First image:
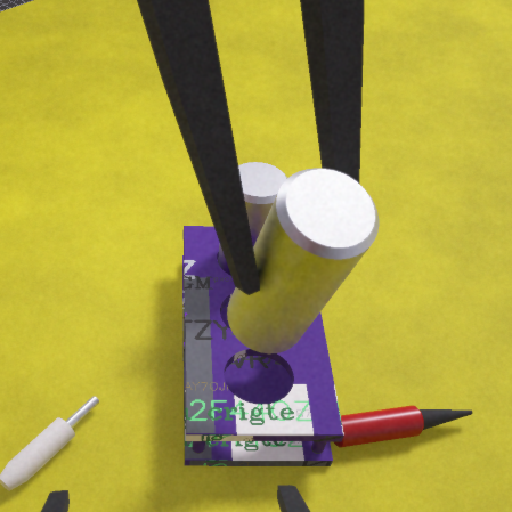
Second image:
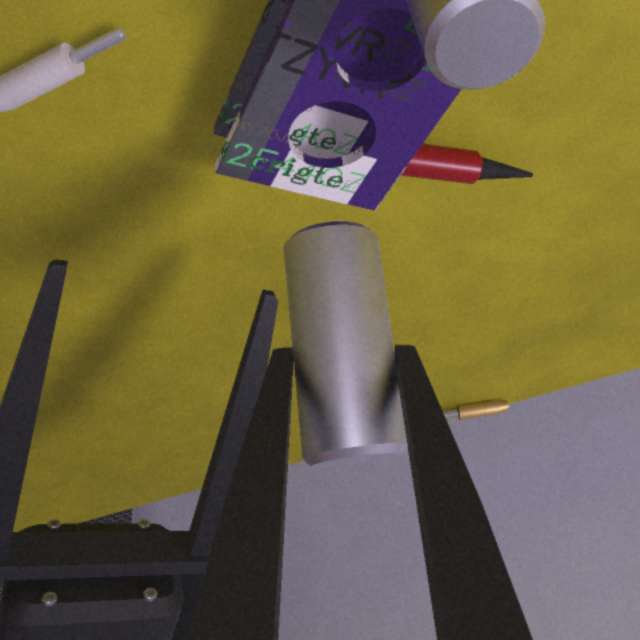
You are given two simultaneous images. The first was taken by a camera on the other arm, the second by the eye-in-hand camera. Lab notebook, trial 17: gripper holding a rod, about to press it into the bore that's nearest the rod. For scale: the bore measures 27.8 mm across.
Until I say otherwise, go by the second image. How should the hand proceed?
Swing the rod's rear end 2° to the right and 17° nearer to the camera, pivoting on its leading end. Move the rod 5.7 mm to the right and 3.0 mm nearer to the camera. Then slide it straight in.
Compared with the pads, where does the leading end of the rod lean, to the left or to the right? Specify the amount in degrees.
5° left
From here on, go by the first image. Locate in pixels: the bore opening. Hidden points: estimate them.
(258, 375)
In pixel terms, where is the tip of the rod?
(264, 319)
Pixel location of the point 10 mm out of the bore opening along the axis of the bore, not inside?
(262, 359)
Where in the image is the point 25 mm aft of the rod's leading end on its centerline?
(286, 282)
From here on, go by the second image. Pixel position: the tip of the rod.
(330, 237)
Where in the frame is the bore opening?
(332, 136)
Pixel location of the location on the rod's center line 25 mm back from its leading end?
(340, 322)
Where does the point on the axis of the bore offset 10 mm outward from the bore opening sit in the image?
(336, 158)
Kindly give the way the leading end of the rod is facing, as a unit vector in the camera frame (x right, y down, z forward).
[-0.13, -0.92, 0.37]
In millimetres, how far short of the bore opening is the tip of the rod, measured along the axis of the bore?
38.2 mm
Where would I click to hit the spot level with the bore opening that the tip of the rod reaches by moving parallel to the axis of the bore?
(316, 146)
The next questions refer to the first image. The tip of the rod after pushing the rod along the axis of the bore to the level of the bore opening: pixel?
(251, 386)
